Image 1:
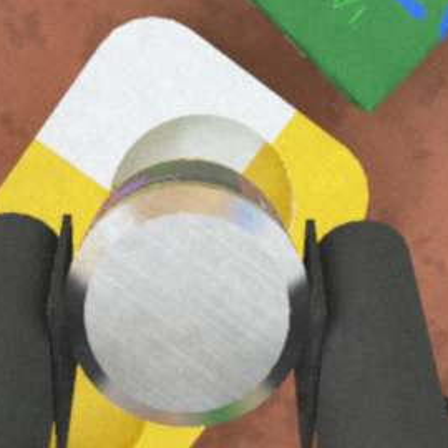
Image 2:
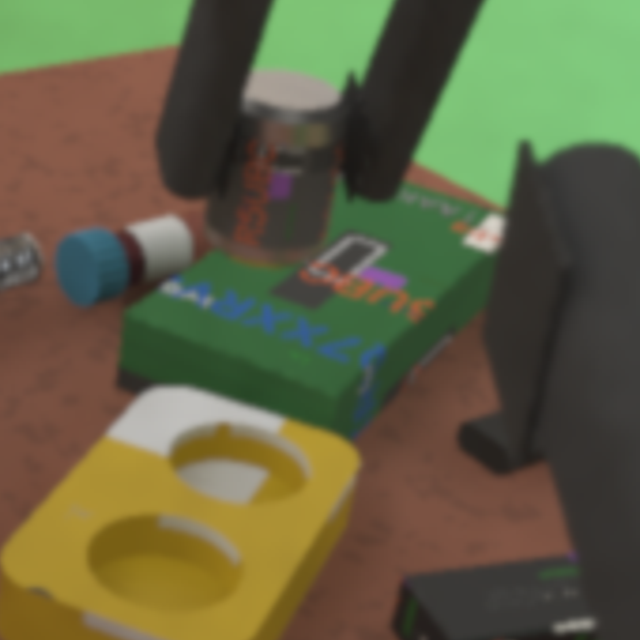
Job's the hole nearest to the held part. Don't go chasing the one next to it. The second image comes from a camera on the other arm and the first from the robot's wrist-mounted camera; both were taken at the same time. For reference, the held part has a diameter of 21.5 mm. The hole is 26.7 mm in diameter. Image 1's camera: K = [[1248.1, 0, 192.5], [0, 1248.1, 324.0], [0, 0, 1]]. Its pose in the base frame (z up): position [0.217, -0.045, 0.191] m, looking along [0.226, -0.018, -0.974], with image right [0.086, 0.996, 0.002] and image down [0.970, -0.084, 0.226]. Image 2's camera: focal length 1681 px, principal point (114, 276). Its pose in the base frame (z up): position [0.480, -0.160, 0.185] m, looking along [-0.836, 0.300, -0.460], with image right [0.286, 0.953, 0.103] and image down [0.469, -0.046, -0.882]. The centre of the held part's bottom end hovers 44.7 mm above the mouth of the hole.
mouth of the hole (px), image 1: (201, 208)
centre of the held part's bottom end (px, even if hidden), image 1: (187, 255)
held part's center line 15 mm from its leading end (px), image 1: (187, 282)
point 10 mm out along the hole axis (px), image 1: (201, 218)
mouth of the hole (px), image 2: (239, 461)
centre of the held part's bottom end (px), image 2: (262, 245)
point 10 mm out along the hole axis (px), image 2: (246, 416)
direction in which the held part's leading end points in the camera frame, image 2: [-0.10, 0.88, 0.46]
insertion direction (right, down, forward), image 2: [-0.10, 0.88, 0.46]
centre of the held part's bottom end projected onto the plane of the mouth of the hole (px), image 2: (227, 459)
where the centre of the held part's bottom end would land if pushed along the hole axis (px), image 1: (188, 201)

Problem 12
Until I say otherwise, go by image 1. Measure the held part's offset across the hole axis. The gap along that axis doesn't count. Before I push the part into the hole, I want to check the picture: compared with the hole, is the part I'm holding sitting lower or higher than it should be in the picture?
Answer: higher

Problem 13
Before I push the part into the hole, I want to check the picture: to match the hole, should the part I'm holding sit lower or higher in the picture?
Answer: lower

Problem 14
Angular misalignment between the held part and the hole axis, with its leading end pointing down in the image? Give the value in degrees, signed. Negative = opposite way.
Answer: 0
